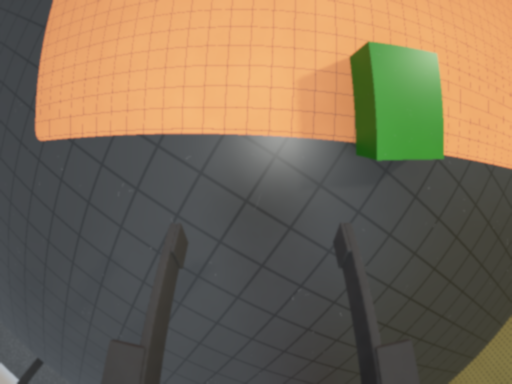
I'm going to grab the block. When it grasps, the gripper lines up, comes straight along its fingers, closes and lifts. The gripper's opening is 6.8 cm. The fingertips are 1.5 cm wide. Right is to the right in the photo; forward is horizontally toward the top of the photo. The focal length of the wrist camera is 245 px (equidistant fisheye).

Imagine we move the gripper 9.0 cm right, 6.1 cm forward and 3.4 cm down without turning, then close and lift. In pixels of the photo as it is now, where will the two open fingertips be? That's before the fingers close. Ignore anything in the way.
(359, 106) and (447, 118)

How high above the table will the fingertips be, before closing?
2.9 cm

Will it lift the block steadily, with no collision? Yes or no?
Yes
